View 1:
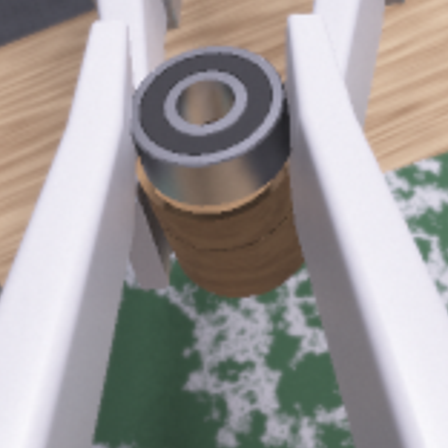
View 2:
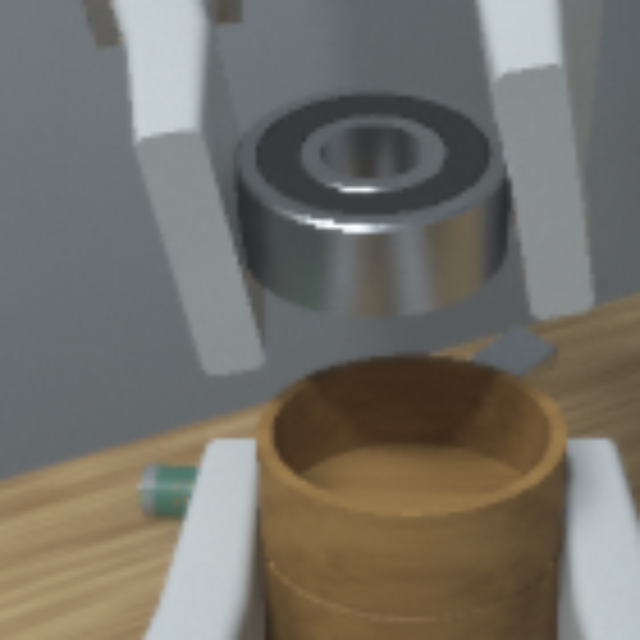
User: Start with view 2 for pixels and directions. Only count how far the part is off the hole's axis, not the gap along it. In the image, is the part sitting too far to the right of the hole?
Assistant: No

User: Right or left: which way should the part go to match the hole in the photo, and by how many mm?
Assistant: Right, 2.9 mm

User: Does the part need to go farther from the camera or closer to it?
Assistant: Closer to the camera, by 7.7 mm.

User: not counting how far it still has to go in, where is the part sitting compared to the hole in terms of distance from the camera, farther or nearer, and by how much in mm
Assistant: farther, 7.7 mm

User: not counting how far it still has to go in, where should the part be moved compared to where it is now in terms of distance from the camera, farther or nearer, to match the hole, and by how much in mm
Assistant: nearer, 7.7 mm

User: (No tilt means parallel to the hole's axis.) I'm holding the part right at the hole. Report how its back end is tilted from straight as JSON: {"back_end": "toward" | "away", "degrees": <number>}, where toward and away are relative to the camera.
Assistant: {"back_end": "toward", "degrees": 9}
